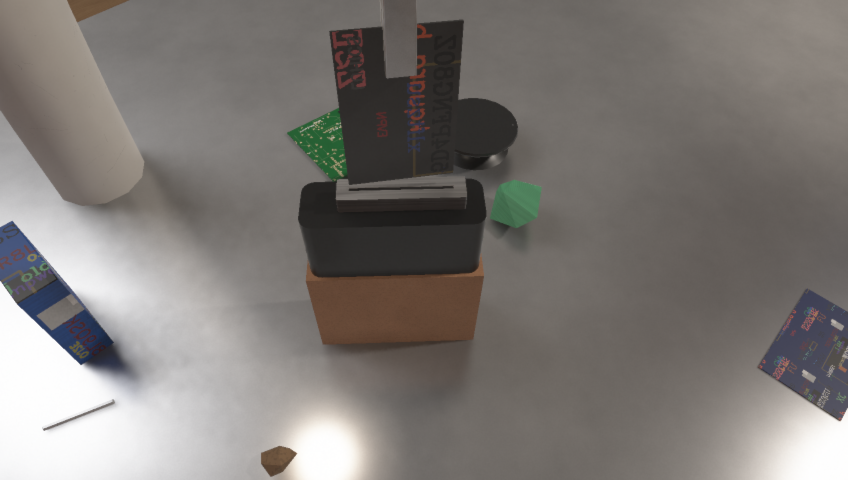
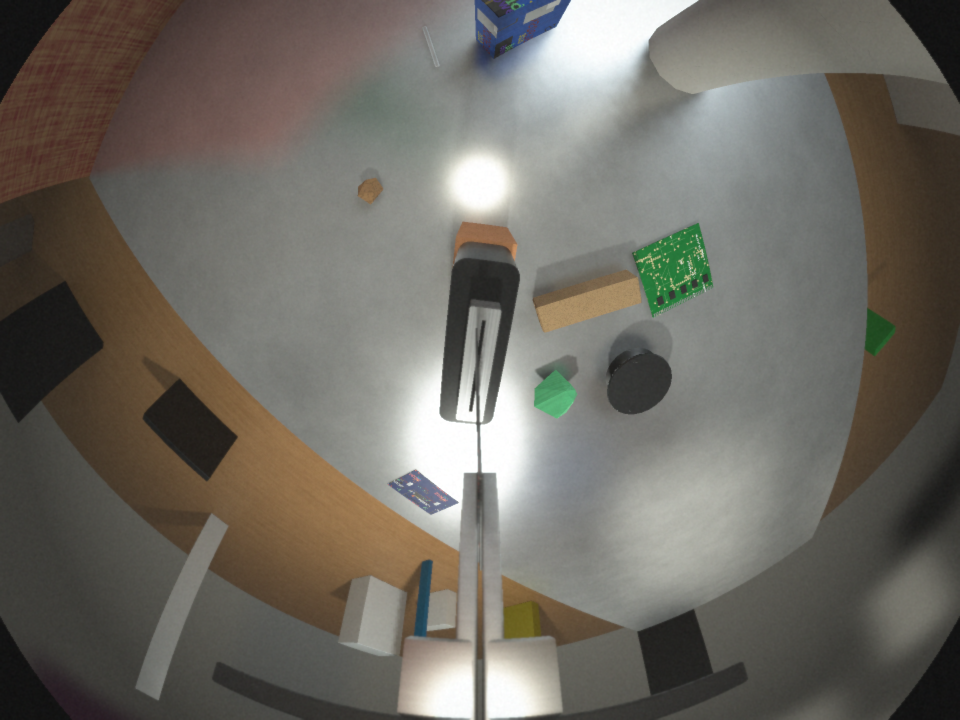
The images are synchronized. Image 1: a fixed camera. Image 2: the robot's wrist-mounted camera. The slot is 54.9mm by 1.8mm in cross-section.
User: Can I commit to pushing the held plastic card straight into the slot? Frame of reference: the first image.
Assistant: No. Turn the held plastic card 7° clockwise, as seen from its rear end. Then guide it straight in.
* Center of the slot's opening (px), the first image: (401, 188)
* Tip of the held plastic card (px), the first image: (401, 178)
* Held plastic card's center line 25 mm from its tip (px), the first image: (400, 141)
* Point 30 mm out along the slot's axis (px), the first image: (400, 145)
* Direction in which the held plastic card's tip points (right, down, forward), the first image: [-0.01, 0.63, 0.78]
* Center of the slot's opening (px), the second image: (476, 370)
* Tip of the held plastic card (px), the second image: (476, 377)
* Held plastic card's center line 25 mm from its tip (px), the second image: (477, 409)
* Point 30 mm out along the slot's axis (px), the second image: (476, 406)
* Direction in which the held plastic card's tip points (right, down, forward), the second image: [-0.02, -0.50, 0.87]
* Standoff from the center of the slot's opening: 7.1 mm
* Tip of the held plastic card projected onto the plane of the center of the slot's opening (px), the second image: (476, 370)
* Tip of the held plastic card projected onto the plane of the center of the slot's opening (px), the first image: (401, 188)
